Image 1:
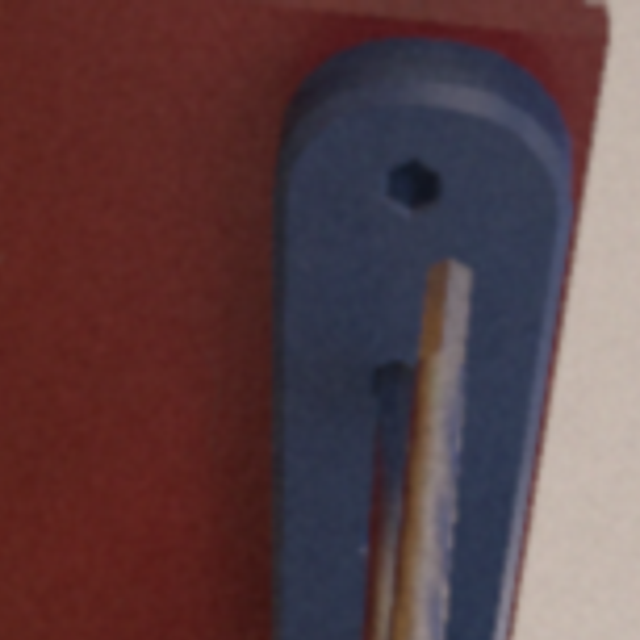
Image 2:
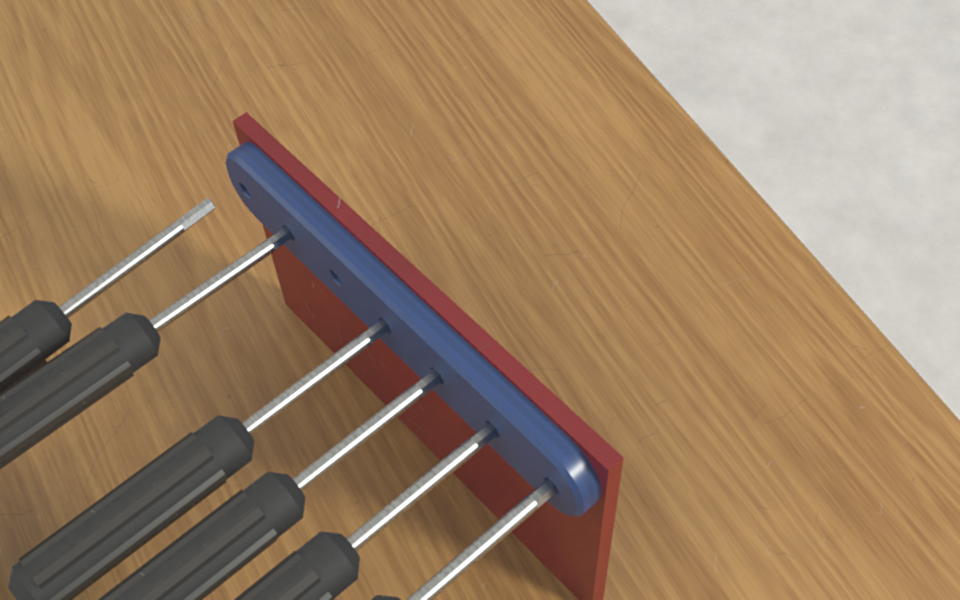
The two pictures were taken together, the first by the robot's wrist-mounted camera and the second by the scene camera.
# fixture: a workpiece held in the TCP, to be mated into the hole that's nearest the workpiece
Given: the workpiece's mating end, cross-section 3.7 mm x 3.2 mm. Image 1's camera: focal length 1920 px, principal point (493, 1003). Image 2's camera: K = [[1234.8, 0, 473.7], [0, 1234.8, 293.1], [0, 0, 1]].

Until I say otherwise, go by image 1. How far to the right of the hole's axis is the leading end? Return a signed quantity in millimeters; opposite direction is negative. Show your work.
Leading end at (449, 276), hole at (412, 188)
Gap along the axis ≈ 9.6 mm
Pushed straight in, it lands at (451, 192)
Its miss has a component of 39.8 px to the right
Scale that way ≈ 13.05 px/mm
Offset = 39.8 / 13.05 = 3.0 mm
Answer: 3.0
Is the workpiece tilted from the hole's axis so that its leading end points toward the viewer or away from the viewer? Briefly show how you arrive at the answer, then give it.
Leading end at (449, 276)
30 mm back along its center line: (419, 587)
If it were straight, that would be at (440, 580)
The difference has a component of 8.9 px away from the viewer
At about 10.44 px/mm, that's 8.9 / 10.44 = 0.9 mm
Its back end leans asin(0.9 / 30) = 2° that way, so its leading end points toward the viewer
Answer: toward
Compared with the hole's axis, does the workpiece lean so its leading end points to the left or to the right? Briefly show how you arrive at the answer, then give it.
Leading end at (449, 276)
30 mm back along its center line: (419, 587)
If it were straight, that would be at (440, 580)
The difference has a component of 20.5 px to the left
At about 15.05 px/mm, that's 20.5 / 15.05 = 1.4 mm
Its back end leans asin(1.4 / 30) = 3° that way, so its leading end points to the right
Answer: right
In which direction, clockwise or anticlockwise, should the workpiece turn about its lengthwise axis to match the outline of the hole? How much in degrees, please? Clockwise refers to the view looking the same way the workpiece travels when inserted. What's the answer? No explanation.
clockwise, 1°
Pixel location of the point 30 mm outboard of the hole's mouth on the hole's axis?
(399, 471)
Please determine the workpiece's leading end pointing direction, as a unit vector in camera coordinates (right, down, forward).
[0.05, -0.87, 0.48]
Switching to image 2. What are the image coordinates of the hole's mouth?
(244, 190)
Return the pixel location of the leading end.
(211, 203)
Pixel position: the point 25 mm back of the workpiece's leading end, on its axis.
(132, 261)
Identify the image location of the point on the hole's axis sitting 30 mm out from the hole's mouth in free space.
(147, 254)
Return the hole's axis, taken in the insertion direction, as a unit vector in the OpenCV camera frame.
[0.74, -0.57, 0.35]
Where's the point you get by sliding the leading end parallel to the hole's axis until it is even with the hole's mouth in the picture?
(242, 182)
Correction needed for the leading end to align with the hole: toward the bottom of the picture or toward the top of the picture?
down
